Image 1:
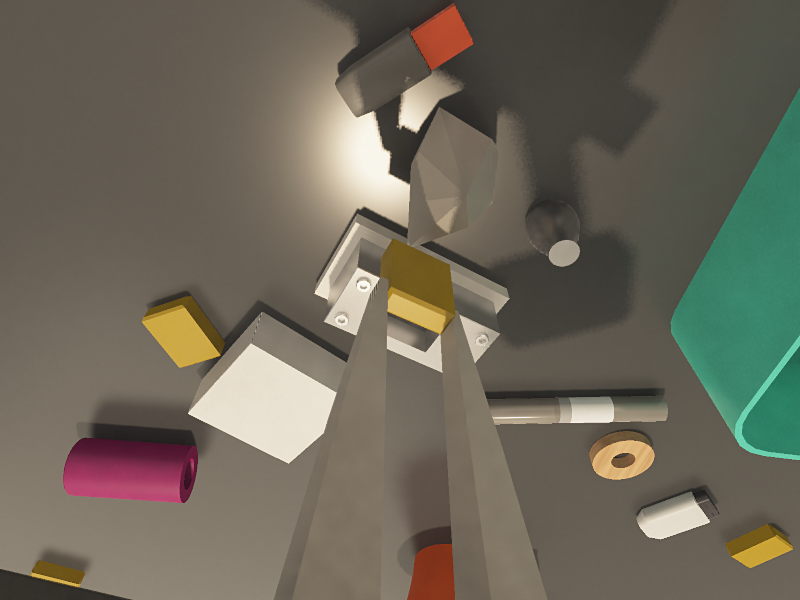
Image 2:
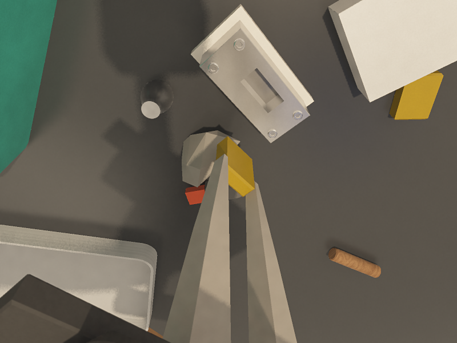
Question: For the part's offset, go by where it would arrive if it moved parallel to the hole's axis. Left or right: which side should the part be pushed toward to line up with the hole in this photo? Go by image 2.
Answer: right

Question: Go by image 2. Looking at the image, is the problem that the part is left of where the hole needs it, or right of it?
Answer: It's left of it.

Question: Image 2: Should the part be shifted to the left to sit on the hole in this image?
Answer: No

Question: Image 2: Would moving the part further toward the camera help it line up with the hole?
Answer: Yes
